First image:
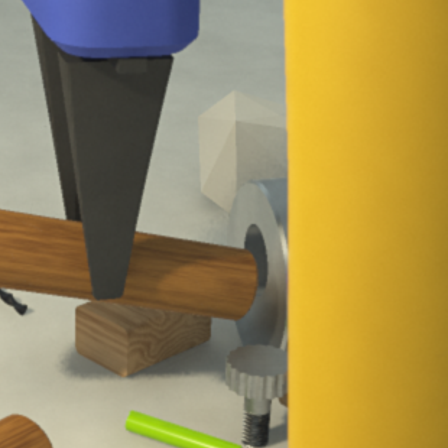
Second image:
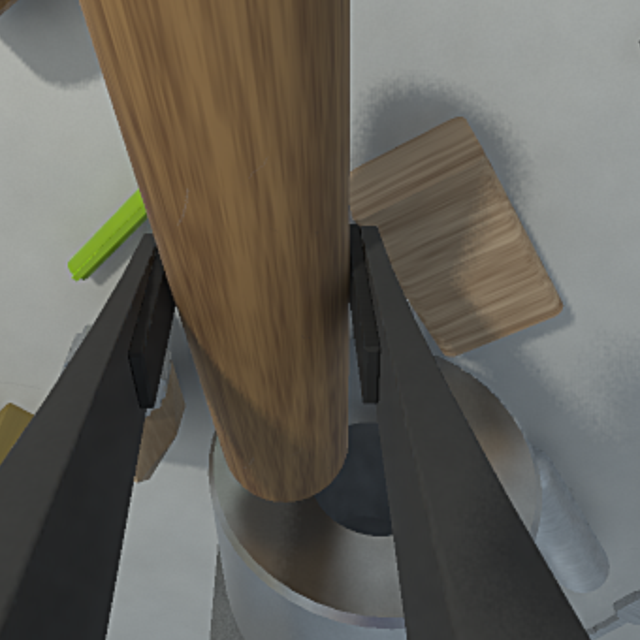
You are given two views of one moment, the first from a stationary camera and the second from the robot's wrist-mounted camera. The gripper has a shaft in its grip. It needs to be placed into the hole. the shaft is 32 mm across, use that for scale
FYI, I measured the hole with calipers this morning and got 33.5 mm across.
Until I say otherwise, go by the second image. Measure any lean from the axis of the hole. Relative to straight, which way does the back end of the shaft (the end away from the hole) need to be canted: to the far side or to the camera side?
Far side
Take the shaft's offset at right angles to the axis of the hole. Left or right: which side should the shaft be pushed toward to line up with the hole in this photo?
right
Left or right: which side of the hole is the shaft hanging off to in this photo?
left
